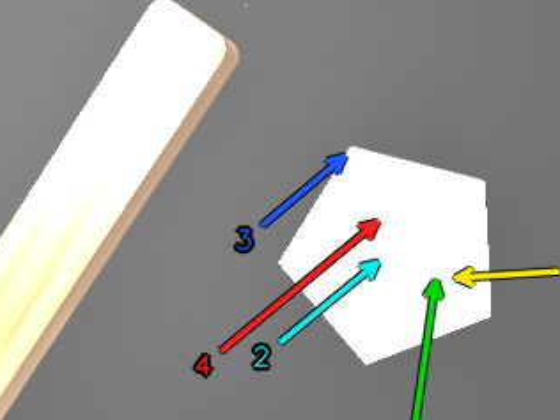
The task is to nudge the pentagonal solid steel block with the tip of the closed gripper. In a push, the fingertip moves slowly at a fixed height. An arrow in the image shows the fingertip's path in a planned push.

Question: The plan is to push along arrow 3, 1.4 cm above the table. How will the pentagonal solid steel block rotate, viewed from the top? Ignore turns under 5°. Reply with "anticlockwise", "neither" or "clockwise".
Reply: clockwise
